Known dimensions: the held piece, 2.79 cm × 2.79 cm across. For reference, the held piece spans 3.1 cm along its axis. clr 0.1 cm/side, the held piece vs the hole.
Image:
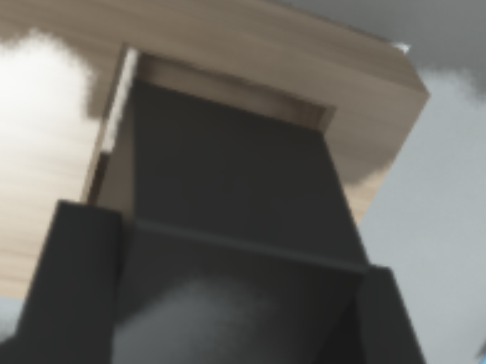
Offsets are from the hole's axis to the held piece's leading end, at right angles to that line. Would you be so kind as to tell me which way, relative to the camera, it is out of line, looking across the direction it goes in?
Away from the camera
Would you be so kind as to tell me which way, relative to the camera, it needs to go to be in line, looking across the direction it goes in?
Toward the camera
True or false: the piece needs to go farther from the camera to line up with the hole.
False
